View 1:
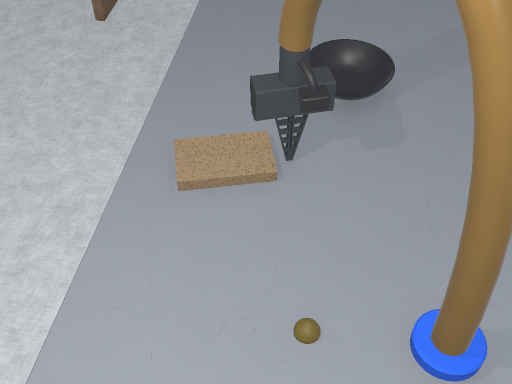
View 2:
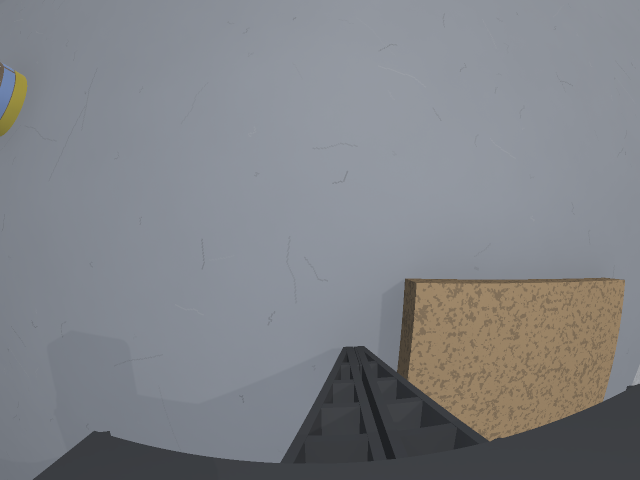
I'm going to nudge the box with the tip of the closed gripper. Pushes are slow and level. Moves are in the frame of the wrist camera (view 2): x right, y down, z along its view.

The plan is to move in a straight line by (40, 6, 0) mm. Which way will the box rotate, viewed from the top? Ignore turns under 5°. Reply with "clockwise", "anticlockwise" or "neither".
neither

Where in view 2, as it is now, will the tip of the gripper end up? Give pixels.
(429, 361)
